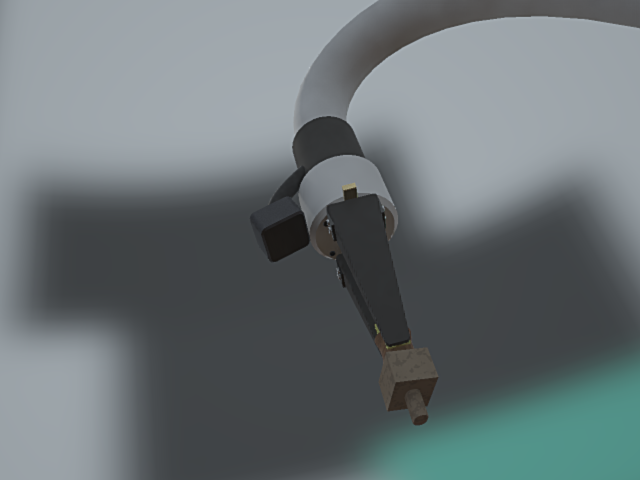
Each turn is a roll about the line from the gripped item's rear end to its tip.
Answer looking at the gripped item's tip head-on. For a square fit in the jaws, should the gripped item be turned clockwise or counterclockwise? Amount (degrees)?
Counterclockwise, 12.8°
